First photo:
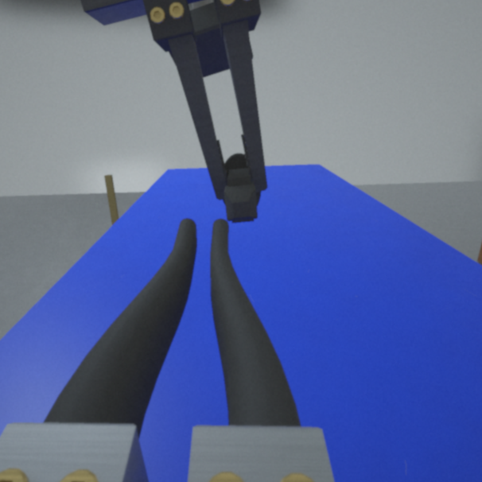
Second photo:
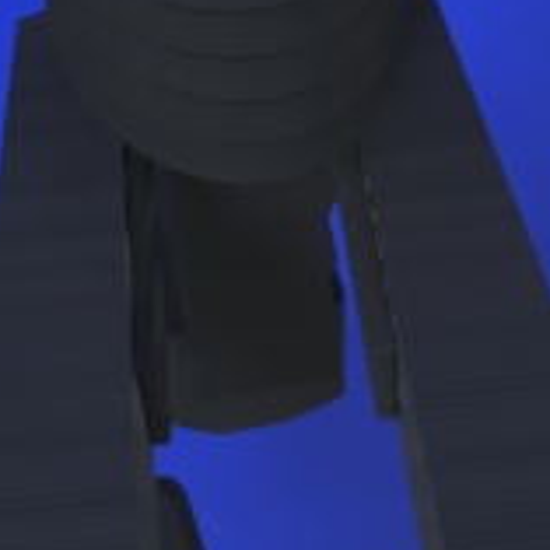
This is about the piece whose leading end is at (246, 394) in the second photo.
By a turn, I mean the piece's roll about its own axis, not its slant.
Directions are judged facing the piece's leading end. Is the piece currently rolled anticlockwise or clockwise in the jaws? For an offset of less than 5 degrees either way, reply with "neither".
Clockwise
